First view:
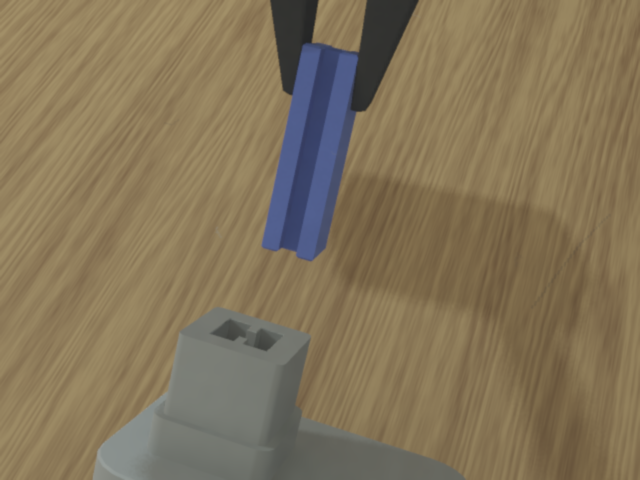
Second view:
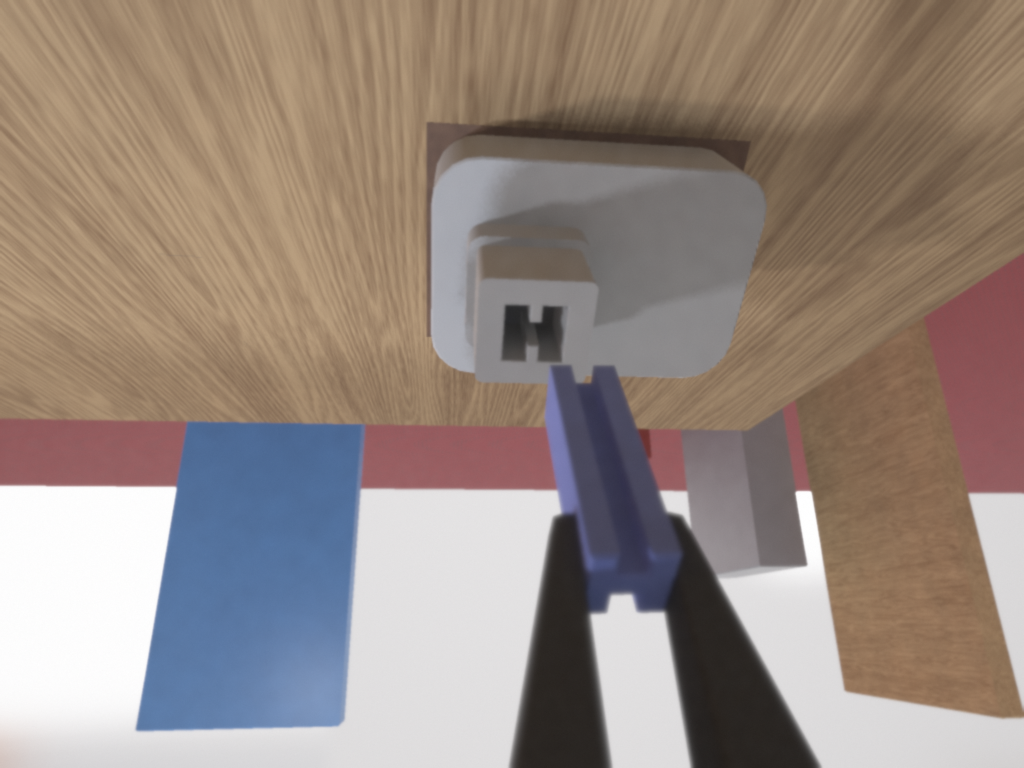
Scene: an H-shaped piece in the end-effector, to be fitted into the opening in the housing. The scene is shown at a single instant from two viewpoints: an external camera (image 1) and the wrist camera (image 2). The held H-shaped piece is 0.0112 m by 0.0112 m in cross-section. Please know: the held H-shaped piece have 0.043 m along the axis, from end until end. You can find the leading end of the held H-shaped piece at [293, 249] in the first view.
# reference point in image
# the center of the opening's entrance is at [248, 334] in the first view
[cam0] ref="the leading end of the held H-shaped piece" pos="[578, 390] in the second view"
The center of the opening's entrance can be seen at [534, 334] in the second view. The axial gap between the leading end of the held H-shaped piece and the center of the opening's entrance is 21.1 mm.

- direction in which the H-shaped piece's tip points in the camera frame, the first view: [-0.21, 0.94, 0.26]
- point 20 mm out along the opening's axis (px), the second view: [545, 386]
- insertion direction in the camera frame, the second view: [-0.07, -0.53, 0.84]
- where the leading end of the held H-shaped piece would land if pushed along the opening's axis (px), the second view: [562, 334]
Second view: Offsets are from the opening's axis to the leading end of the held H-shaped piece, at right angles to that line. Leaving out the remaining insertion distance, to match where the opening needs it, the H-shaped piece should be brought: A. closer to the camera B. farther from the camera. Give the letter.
A
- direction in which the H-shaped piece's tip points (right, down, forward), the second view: [-0.06, -0.56, 0.82]
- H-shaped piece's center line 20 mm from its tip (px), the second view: [597, 465]
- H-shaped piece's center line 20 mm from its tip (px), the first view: [313, 157]
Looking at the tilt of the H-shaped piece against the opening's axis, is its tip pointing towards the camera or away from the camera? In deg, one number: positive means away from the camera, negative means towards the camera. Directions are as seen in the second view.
-2
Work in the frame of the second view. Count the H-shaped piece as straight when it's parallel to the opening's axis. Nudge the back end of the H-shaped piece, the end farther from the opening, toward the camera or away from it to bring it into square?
Toward the camera
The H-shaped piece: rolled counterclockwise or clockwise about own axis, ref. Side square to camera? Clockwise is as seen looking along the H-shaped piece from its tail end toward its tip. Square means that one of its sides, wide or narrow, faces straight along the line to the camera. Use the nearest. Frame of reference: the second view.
clockwise
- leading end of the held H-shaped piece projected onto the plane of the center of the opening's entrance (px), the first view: [272, 341]
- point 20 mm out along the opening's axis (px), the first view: [267, 247]
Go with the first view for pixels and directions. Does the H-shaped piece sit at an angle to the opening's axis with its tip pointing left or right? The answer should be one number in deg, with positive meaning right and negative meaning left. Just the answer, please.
0
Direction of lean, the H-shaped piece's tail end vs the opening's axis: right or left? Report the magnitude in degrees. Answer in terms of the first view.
0°
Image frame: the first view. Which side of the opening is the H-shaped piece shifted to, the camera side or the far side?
The camera side, 1 mm.
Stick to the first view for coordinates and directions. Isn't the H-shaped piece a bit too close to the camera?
Yes
